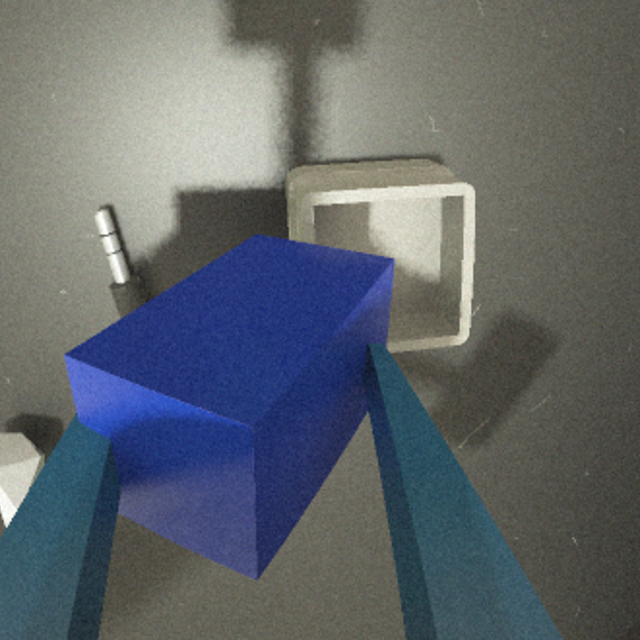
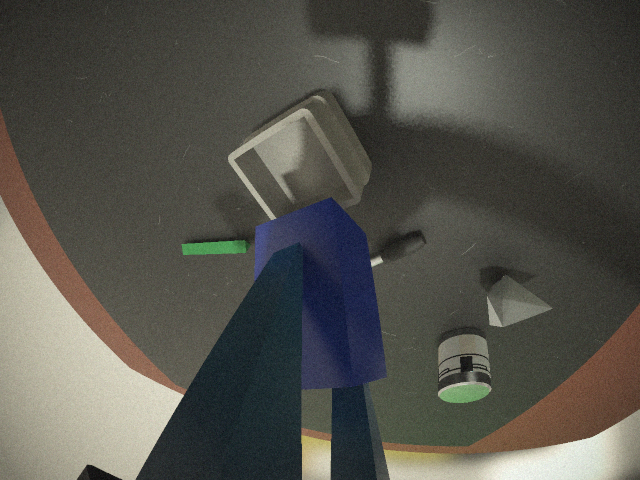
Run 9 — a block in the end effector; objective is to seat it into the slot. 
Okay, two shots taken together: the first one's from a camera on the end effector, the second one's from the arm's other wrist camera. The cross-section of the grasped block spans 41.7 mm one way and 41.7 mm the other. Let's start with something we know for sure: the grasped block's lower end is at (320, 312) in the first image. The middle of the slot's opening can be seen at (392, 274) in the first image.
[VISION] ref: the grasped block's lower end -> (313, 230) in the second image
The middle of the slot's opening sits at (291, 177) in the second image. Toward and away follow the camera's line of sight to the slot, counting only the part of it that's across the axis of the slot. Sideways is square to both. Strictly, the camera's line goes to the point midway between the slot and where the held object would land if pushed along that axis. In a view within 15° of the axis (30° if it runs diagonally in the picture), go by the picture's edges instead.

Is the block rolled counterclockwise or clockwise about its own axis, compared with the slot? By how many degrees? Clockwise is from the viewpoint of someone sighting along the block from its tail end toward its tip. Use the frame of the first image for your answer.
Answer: 5° clockwise

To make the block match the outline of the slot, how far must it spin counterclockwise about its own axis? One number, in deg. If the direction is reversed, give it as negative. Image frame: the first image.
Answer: 5

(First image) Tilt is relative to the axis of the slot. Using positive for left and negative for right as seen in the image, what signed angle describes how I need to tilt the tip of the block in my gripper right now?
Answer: 28°

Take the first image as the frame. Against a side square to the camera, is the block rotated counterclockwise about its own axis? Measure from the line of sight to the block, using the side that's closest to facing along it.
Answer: Yes

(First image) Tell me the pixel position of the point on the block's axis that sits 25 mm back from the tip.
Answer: (281, 353)

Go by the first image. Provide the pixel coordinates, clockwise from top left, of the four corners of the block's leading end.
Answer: (256, 234), (394, 258), (381, 388), (258, 355)

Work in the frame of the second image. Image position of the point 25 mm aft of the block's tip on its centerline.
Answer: (317, 276)

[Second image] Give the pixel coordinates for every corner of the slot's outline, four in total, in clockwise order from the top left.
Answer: (233, 159), (304, 116), (353, 197), (282, 226)

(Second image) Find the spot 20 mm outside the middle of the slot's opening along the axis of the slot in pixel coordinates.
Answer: (277, 195)

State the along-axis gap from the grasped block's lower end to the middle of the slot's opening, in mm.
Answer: 16.9

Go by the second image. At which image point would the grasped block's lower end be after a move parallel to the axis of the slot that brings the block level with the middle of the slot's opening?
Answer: (321, 212)

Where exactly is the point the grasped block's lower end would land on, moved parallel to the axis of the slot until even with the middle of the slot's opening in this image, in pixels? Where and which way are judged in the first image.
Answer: (314, 291)

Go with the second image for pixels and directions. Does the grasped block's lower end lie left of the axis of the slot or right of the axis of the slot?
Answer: Right

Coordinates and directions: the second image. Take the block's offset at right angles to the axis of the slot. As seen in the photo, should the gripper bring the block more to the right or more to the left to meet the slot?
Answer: It should bring it more to the left.

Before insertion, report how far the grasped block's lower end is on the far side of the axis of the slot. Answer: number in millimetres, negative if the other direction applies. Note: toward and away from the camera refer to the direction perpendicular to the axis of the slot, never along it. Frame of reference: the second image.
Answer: 10.4

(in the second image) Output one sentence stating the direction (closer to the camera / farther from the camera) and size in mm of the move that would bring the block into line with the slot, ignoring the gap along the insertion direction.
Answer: Move it 10.4 mm closer to the camera.
